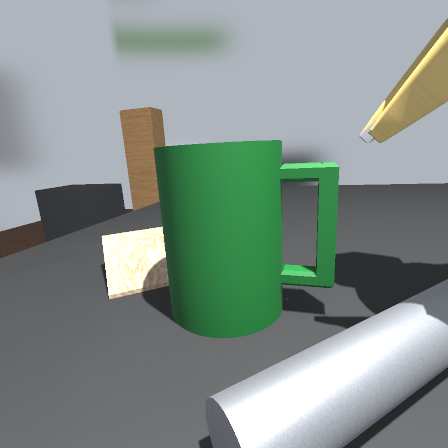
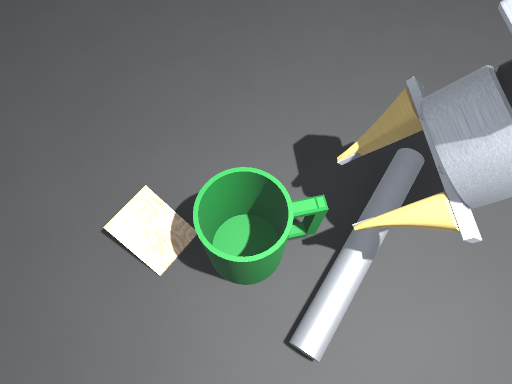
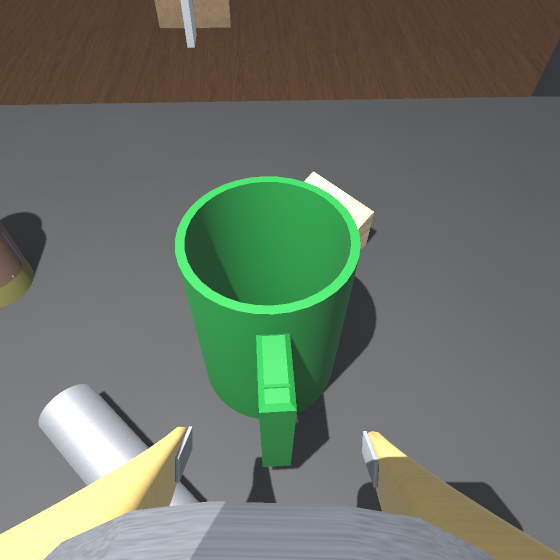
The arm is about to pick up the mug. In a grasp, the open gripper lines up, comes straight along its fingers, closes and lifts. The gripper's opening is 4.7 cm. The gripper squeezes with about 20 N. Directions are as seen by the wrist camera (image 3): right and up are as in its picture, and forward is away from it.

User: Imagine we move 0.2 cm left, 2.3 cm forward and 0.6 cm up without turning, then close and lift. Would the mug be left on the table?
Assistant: No.

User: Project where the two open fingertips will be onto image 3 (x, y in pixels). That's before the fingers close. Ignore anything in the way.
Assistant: [199, 394] and [342, 398]
